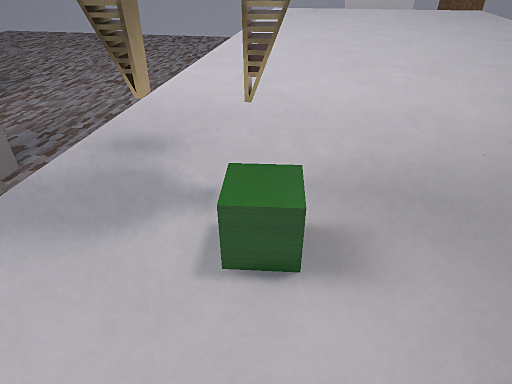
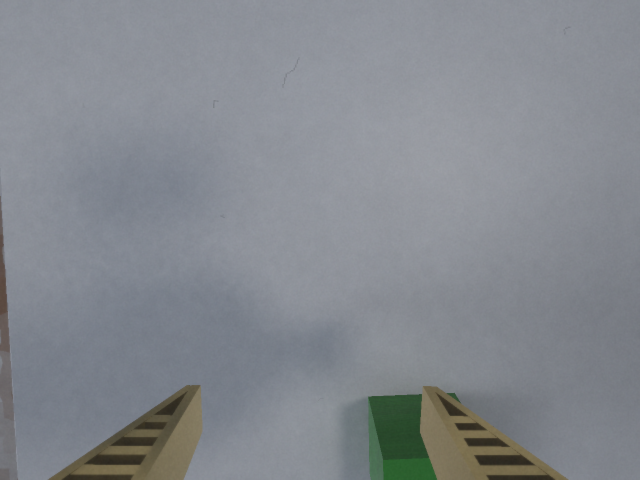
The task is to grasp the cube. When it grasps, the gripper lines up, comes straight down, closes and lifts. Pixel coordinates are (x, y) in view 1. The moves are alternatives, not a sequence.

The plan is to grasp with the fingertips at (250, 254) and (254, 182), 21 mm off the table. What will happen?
It's held firmly, and lifts cleanly.

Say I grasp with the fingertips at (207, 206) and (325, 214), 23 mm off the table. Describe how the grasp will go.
It's held firmly, and lifts cleanly.

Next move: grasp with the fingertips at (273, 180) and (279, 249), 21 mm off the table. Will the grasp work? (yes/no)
yes

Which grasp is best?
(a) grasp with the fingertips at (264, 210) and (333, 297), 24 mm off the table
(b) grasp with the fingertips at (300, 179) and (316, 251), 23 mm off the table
(b)

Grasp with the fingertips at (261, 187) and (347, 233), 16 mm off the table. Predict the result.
It slips out of the fingers as they lift.

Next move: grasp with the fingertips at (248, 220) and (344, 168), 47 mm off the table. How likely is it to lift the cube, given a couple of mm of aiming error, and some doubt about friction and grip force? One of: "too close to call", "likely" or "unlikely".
unlikely

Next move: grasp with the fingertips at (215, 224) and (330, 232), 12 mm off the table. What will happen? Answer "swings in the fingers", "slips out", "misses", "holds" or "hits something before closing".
holds

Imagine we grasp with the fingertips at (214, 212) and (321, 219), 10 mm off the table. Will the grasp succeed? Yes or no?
Yes
